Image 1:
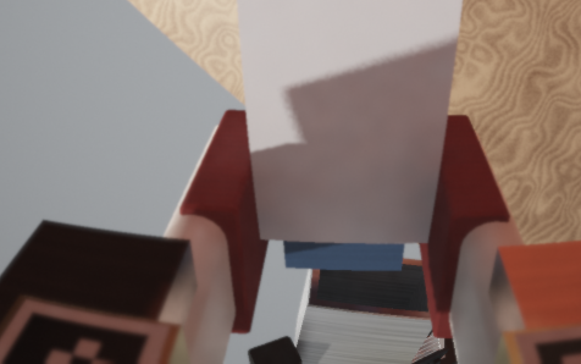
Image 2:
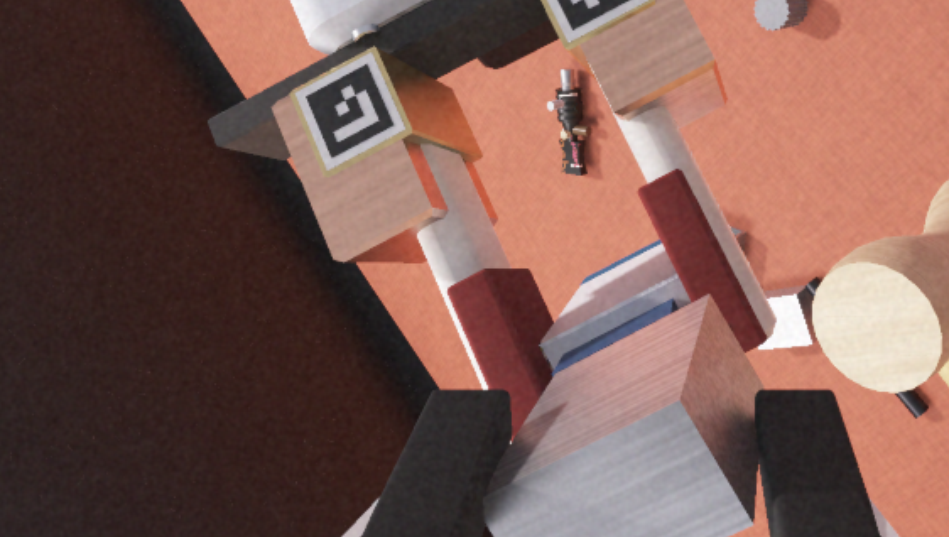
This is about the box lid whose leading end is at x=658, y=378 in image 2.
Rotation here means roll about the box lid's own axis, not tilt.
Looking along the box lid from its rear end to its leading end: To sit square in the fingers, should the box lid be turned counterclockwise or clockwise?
clockwise
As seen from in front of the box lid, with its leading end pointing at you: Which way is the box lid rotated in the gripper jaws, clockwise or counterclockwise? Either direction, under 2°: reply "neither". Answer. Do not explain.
clockwise
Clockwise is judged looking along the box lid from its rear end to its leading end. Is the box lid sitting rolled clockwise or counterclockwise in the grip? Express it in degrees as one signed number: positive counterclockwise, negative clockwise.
30.5
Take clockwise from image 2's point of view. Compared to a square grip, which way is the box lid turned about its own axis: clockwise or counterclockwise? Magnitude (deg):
counterclockwise, 30.5°
